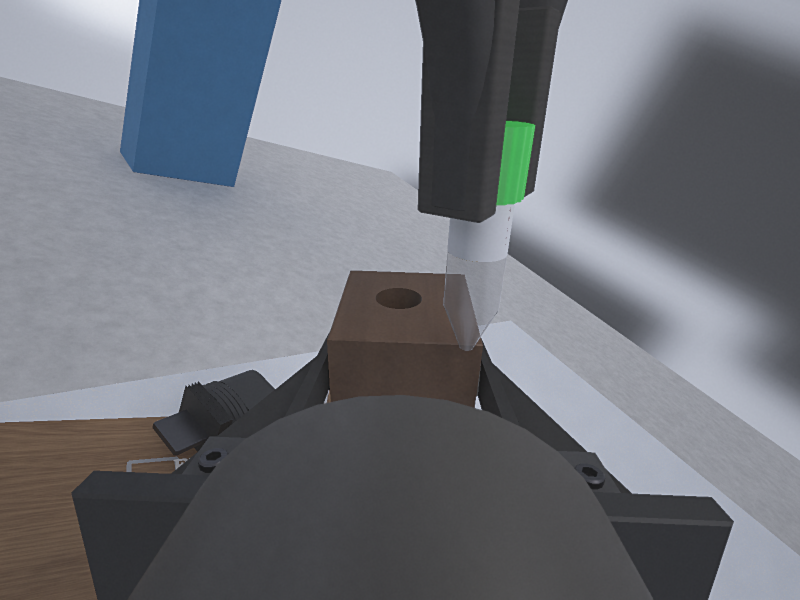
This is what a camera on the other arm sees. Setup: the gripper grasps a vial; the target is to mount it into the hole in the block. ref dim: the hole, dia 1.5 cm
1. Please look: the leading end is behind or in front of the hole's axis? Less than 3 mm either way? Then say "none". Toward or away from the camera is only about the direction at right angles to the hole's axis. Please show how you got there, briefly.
Leading end at (466, 347), hole at (398, 297)
Gap along the axis ≈ 0.2 mm
Pushed straight in, it lands at (466, 347)
Its miss has a component of 44.6 px toward the viewer
Scale that way ≈ 1.68 px/mm
Offset = 44.6 / 1.68 = 26.5 mm
Answer: in front
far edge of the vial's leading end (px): (465, 343)
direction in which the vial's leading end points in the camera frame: [-0.03, 0.89, 0.45]
